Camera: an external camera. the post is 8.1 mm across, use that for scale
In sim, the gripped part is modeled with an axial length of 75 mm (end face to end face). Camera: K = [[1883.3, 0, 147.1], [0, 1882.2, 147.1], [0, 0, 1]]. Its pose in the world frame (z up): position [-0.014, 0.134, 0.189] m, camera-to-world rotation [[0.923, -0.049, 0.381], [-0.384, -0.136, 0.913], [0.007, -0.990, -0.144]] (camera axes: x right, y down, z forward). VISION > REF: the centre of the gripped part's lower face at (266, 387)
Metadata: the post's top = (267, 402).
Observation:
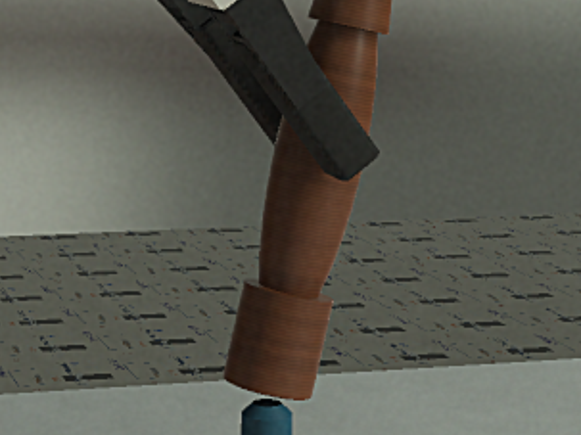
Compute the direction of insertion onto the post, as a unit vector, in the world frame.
[0.00, 0.00, -1.00]
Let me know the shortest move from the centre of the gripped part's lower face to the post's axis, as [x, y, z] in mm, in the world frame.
[-1.3, -2.7, 0.0]
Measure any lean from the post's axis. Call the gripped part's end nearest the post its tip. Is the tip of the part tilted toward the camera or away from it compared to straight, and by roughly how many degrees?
Toward the camera, 5°
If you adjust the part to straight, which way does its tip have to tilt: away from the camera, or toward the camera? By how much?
Away from the camera, 5 degrees
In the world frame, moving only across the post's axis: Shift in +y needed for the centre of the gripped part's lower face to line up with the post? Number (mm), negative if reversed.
-3
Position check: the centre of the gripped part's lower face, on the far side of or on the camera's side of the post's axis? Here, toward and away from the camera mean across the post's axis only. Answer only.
Far side
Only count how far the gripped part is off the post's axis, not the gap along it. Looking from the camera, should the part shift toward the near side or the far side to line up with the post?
Near side
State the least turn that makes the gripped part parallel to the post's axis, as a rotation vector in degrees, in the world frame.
[-1, -13, 0]
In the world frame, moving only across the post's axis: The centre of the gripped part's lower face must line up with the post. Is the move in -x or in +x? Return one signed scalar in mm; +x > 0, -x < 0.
-1
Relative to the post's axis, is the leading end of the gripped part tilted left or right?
Left
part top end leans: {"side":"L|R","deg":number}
{"side":"R","deg":11}
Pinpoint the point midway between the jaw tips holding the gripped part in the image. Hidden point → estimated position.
(327, 152)
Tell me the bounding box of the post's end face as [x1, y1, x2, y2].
[252, 398, 281, 406]
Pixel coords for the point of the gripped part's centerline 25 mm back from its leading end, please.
(300, 235)
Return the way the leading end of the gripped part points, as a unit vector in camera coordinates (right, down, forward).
[-0.21, 0.97, 0.07]
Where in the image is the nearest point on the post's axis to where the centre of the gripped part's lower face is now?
(267, 392)
